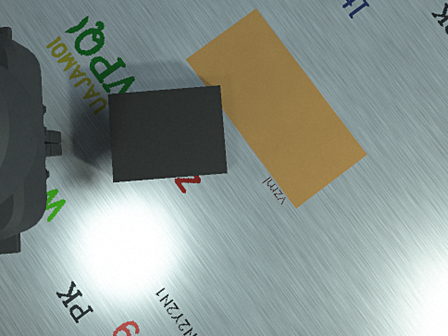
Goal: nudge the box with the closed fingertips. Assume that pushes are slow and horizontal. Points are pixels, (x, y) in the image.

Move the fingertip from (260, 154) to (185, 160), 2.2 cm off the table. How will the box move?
It slides, and turns clockwise by about 15° (seen from above).
